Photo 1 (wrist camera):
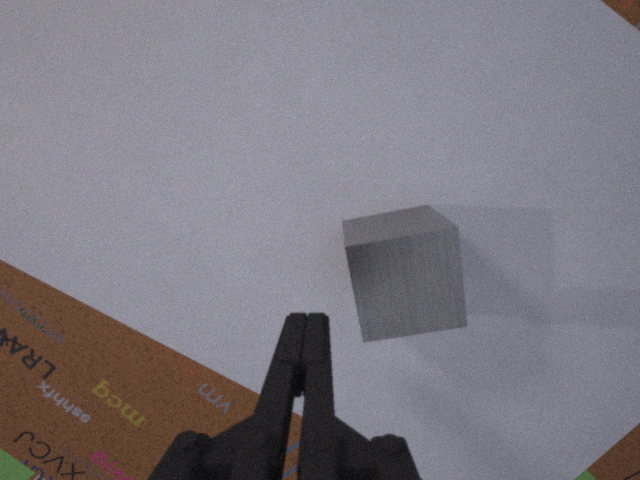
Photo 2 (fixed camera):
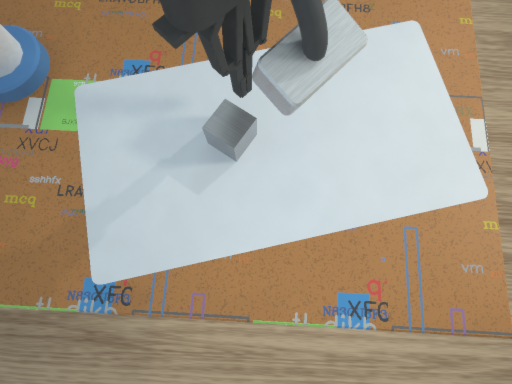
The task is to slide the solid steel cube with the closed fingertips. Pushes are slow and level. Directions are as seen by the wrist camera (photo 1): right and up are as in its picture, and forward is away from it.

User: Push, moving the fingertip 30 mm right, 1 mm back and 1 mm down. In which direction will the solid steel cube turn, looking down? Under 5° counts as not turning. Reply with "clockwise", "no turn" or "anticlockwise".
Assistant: anticlockwise

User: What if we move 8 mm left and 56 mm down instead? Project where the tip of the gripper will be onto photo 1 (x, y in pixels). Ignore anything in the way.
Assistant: [287, 472]

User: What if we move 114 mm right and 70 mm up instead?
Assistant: [598, 150]

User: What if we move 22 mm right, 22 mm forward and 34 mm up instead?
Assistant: [358, 242]

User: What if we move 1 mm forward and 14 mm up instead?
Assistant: [308, 293]
